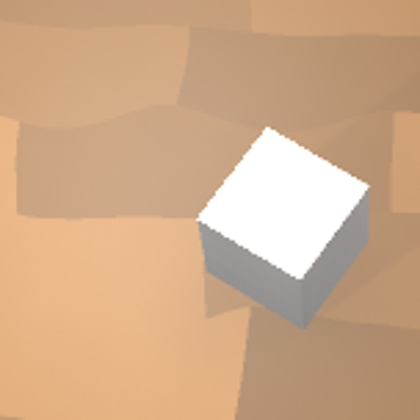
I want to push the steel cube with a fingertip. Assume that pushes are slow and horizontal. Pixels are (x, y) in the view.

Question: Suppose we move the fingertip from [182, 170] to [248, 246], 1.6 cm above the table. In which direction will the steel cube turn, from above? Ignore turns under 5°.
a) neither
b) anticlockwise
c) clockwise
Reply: b
